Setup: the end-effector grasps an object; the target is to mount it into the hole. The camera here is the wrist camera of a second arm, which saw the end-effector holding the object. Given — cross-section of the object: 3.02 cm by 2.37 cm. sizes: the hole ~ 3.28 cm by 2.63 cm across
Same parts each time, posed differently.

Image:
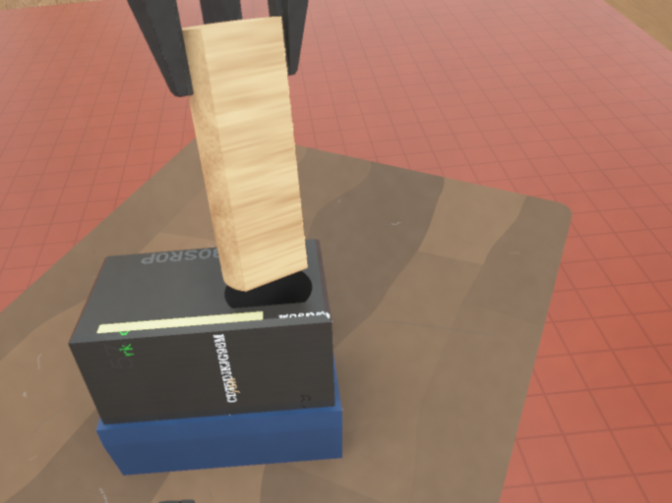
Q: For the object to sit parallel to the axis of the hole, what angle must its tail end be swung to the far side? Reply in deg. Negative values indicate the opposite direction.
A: -8

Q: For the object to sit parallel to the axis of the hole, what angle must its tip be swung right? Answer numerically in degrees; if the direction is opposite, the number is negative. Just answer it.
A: -1
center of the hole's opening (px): (268,289)

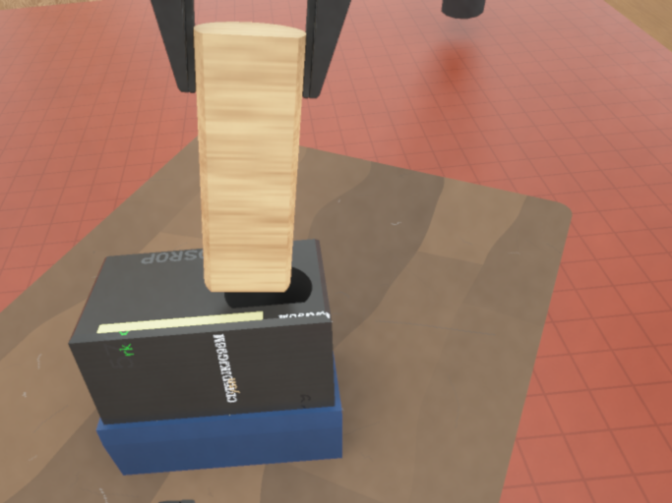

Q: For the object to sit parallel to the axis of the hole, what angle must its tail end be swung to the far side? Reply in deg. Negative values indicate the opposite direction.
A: -2

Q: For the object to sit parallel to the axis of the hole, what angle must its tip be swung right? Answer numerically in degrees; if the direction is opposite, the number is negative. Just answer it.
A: 8
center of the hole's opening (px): (268,289)

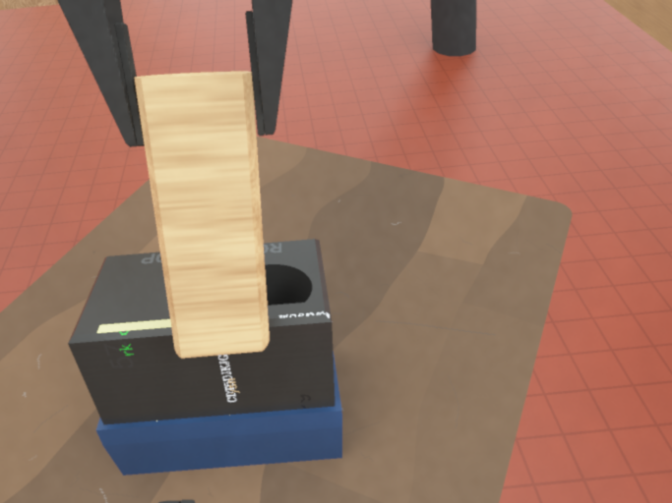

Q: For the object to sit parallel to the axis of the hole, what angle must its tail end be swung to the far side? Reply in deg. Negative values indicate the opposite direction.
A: -12

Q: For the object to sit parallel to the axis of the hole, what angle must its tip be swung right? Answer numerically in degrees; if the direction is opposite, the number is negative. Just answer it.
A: 4
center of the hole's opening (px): (268,289)

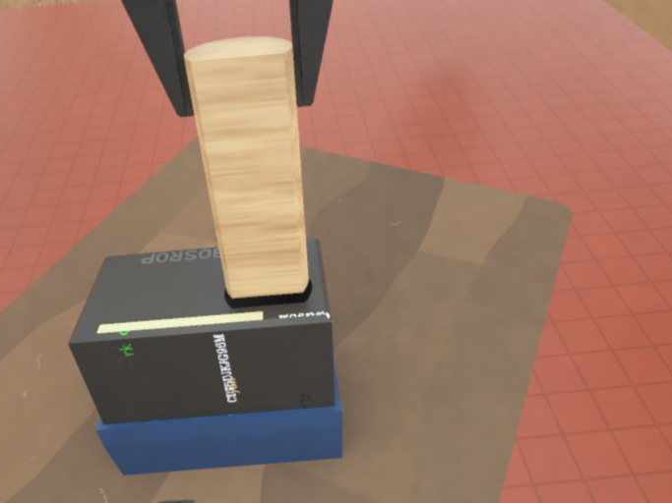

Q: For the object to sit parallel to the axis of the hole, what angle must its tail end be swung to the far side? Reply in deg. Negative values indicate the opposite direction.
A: 0

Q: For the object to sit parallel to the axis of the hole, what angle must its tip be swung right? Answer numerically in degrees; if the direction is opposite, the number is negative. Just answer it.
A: 0
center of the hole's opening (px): (268,289)
